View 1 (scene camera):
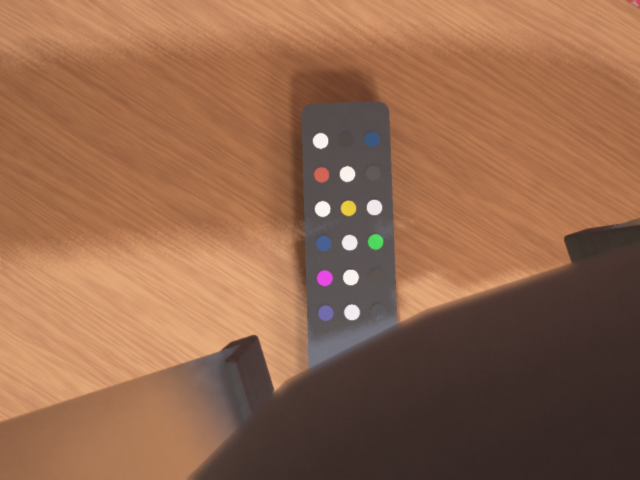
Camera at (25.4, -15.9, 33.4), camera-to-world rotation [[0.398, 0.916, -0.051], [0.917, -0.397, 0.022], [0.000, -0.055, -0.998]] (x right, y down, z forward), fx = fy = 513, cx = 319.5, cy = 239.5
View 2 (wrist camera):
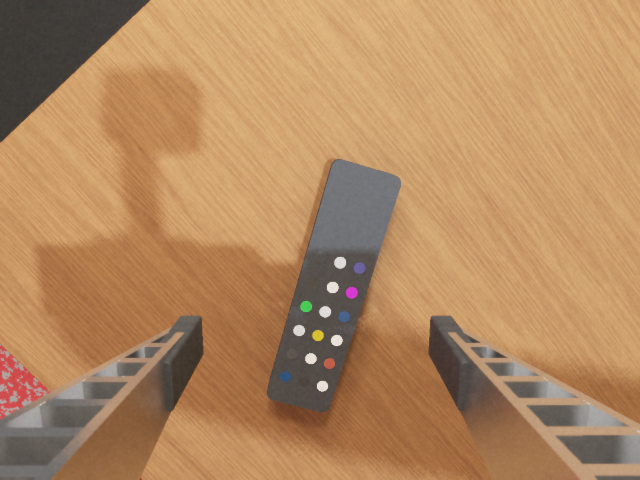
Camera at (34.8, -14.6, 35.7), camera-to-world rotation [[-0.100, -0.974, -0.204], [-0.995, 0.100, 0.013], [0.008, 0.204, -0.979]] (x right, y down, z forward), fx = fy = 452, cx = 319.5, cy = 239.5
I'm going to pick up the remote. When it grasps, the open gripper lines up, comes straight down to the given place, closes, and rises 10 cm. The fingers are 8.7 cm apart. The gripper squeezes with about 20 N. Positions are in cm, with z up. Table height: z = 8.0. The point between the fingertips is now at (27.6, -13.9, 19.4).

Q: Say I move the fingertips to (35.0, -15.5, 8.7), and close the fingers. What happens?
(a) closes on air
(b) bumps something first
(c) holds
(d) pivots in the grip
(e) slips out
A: a
